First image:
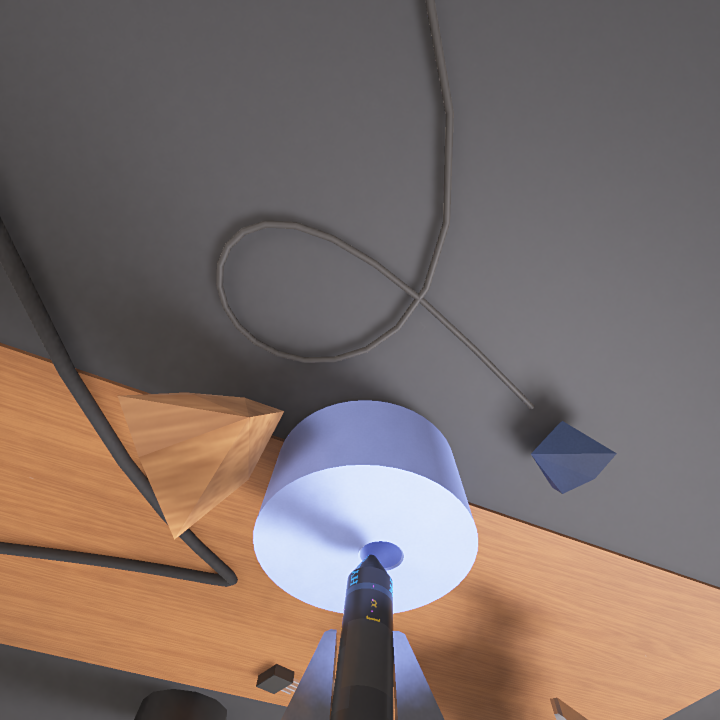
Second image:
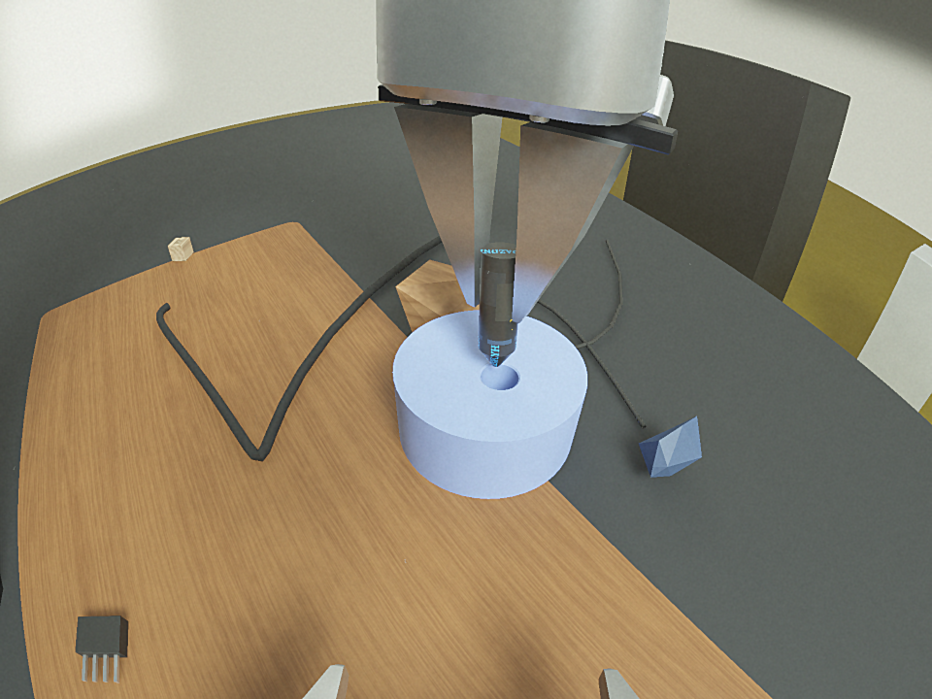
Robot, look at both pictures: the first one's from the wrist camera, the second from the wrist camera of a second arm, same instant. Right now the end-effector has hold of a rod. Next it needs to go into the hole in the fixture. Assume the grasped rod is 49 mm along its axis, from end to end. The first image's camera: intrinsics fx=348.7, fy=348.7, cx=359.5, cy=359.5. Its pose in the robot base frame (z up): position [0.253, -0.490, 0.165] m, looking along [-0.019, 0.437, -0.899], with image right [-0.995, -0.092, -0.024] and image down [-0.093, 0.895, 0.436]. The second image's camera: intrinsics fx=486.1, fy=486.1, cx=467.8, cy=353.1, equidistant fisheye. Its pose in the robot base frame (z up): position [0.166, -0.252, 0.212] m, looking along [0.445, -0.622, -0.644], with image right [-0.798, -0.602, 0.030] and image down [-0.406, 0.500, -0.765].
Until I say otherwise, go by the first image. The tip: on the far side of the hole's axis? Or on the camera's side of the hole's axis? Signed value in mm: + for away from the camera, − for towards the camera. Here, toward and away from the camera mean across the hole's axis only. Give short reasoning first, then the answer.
The first image: tip at (371, 558), hole at (380, 556)
The second image: tip at (496, 364), hole at (499, 375)
Let g be the gap along the axis, d the offset away from the first image's camera, and s the offset to the right in the first image
s ≈ -3.3 mm
In the first image it looks 0.5 mm out along the axis: 0.82 g + 0.57 d + 0.01 s = 0.5
In the second image it looks 4.4 mm out along the axis: 0.74 g - 0.62 d - 0.27 s = 4.4
Solving: g = 2.5 mm, d = -2.7 mm
=> -2.7
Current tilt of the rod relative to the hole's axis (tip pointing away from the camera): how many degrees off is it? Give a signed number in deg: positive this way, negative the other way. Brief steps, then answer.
Tip at (371, 558)
30 mm back along its center line: (365, 659)
If it were straight, that would be at (372, 663)
The difference has a component of 4.1 px towards the camera
At about 1.95 px/mm, that's 4.1 / 1.95 = 2.1 mm
Its tail end leans asin(2.1 / 30) = 4° that way, so its tip points away from the camera
=> 4
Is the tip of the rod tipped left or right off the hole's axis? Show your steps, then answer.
Tip at (371, 558)
30 mm back along its center line: (365, 659)
If it were straight, that would be at (372, 663)
The difference has a component of 6.4 px left
At about 3.73 px/mm, that's 6.4 / 3.73 = 1.7 mm
Its tail end leans asin(1.7 / 30) = 3° that way, so its tip points right
=> right
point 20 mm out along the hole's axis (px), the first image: (382, 618)
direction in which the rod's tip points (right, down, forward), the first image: [0.08, -0.37, 0.92]
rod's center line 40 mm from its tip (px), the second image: (501, 272)
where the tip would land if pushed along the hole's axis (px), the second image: (495, 368)
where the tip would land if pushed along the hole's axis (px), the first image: (371, 551)
